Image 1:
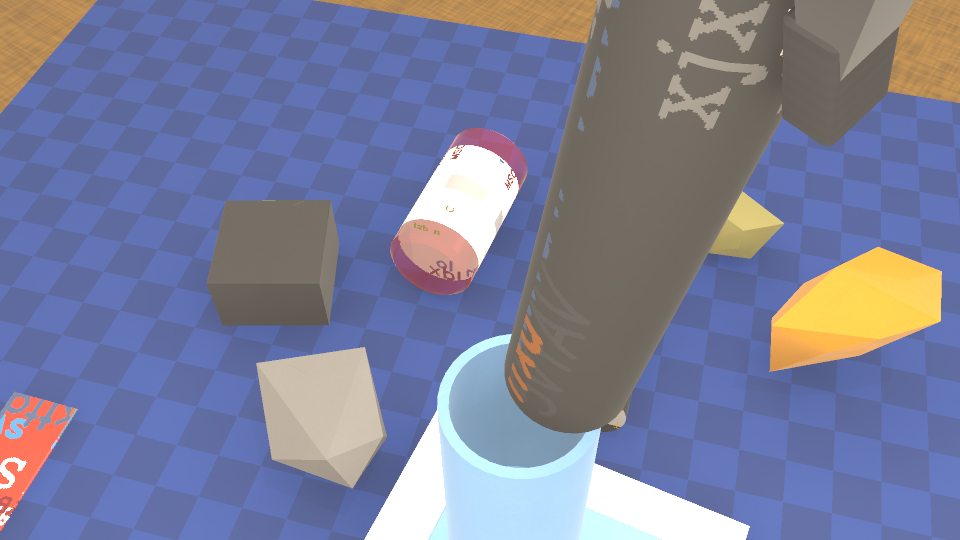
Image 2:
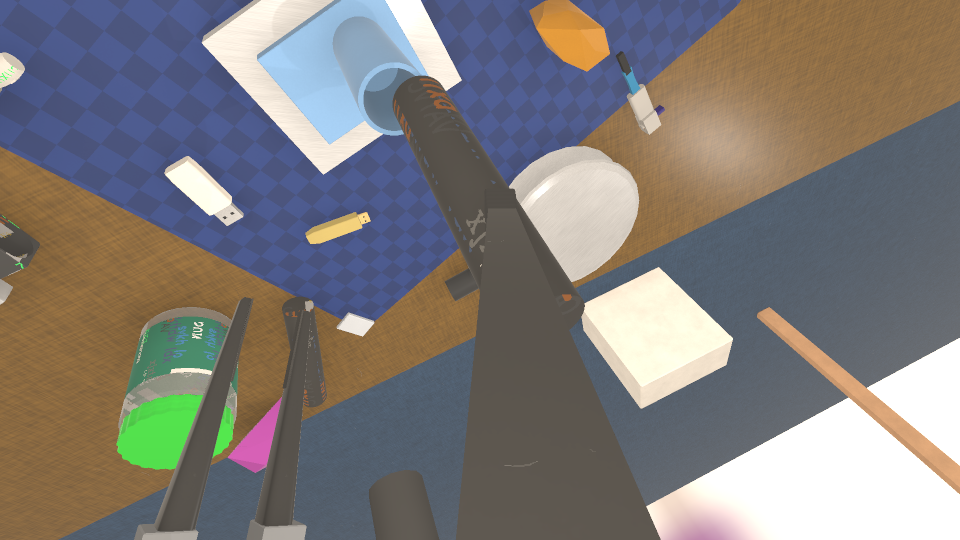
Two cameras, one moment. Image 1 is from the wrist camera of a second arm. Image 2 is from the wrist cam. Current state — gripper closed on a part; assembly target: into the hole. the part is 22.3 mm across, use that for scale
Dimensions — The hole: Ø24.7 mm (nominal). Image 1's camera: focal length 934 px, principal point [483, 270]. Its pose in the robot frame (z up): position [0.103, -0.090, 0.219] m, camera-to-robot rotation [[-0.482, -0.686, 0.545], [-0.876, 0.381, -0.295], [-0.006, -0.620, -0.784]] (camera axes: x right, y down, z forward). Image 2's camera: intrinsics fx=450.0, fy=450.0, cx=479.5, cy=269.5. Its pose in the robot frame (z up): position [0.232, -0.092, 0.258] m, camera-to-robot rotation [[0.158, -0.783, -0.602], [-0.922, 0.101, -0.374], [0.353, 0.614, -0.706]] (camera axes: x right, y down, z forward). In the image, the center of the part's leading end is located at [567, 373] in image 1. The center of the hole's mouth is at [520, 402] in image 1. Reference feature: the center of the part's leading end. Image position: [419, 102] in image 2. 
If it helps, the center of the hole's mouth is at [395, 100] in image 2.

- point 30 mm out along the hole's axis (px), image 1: [525, 298]
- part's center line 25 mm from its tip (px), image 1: [596, 300]
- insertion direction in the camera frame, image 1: [0.01, 0.62, 0.78]
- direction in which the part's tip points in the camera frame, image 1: [-0.10, 0.53, 0.84]
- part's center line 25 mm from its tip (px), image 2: [439, 136]
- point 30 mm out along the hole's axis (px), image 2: [413, 130]
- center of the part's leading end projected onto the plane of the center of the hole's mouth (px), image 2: [418, 101]
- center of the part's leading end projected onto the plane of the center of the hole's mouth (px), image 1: [567, 378]
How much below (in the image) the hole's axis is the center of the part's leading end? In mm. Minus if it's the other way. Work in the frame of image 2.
1.5
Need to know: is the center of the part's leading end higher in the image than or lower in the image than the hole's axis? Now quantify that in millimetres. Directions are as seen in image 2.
1.5 mm lower
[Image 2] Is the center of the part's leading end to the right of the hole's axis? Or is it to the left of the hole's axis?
right
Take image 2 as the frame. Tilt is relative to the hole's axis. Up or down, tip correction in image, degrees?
Down 9°
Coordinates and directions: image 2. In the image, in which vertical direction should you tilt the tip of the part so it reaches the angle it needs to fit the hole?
Down
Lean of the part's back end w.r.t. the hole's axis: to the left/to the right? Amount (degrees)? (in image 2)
1° right
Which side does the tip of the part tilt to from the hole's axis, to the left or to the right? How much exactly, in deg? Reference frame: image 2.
1° left
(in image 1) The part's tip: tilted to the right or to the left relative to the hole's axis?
left
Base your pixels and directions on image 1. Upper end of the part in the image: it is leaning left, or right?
right
